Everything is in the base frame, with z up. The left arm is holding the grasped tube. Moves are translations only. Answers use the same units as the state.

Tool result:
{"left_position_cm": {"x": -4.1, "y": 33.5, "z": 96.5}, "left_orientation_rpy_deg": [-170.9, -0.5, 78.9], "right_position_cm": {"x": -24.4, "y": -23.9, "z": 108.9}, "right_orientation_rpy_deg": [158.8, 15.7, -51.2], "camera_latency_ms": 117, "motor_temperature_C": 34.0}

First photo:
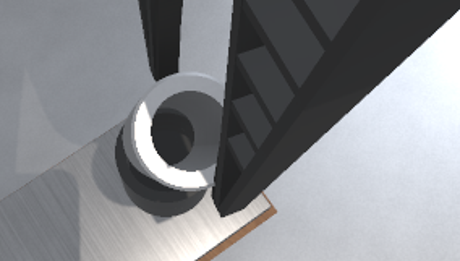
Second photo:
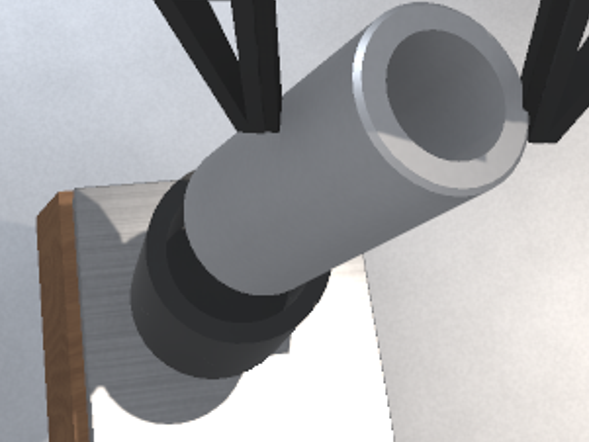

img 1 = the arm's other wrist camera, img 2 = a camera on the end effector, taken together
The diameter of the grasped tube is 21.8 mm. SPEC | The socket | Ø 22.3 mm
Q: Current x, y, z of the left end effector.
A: {"x": -4.1, "y": 33.5, "z": 96.5}
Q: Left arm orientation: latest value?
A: [-170.9, -0.5, 78.9]
